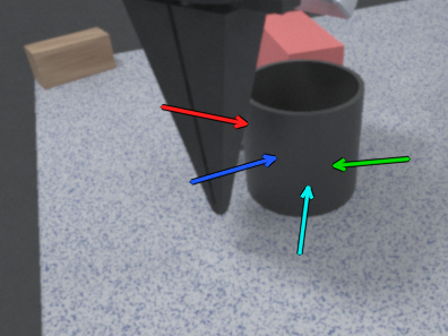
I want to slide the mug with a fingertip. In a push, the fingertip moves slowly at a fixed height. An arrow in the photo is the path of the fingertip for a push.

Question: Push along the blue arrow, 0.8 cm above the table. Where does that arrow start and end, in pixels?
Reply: From (192, 182) to (274, 158)

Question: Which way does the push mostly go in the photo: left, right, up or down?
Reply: right

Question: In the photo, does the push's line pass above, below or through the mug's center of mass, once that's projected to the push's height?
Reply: Above it

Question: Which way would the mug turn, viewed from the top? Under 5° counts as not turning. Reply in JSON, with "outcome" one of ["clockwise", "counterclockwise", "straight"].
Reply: {"outcome": "clockwise"}
